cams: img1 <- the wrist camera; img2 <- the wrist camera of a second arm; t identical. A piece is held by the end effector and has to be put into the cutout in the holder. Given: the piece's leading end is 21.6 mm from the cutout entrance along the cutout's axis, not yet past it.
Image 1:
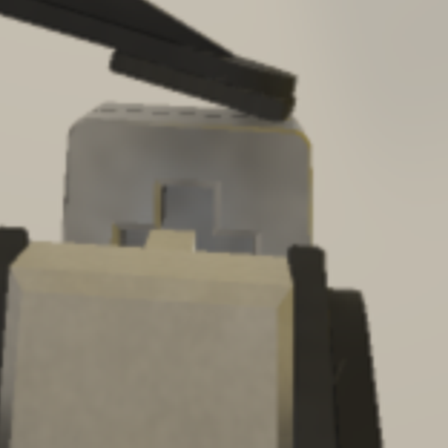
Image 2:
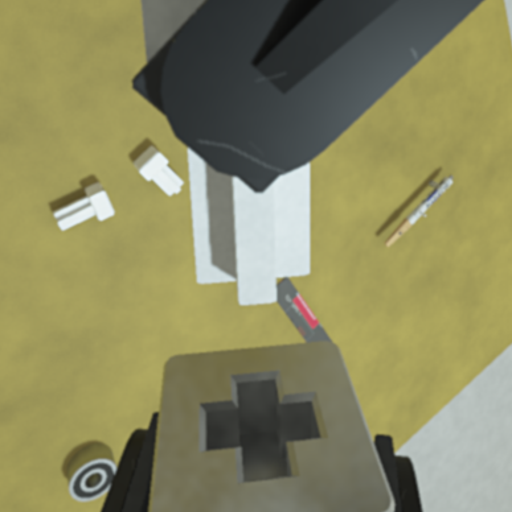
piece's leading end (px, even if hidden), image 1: x=171, y=313
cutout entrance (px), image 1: x=185, y=265
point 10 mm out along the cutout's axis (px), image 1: x=181, y=288
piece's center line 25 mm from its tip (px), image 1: x=150, y=413
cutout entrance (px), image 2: x=261, y=419
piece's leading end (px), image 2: x=252, y=272
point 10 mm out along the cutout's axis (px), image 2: x=258, y=354
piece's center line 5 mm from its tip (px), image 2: x=251, y=232
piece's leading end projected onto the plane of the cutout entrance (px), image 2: x=258, y=422
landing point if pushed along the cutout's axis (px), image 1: x=181, y=260

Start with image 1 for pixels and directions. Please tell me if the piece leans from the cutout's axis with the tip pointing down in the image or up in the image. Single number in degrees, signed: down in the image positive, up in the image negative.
0.0

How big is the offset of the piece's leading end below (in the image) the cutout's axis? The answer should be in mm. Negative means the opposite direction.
-0.5

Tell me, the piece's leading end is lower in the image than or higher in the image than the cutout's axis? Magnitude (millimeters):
higher, 0.5 mm

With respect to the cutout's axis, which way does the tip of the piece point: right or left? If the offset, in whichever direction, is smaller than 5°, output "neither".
neither

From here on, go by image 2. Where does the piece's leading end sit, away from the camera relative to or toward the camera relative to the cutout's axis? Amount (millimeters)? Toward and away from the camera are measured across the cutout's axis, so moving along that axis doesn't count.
toward, 0.4 mm
